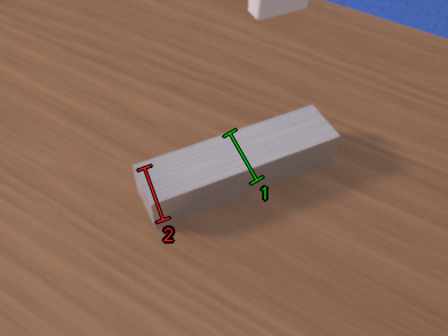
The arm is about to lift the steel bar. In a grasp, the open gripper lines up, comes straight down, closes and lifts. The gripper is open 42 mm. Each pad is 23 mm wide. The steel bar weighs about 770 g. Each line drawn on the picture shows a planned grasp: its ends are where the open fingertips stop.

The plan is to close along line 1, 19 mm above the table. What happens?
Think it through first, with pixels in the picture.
Open fingertips: [229, 133] and [256, 180]
Way in: clear.
The fingers overlap it by 5 mm from their tips.
Width at the pads: 33 mm
Once gripped, the pads press on it head-on.
Weight: about 770 g
Center of mass: [238, 163], 2 mm horizontally from the middle of where it's gripped
The pads can hold that.
Answer: It's held firmly, and lifts cleanly.
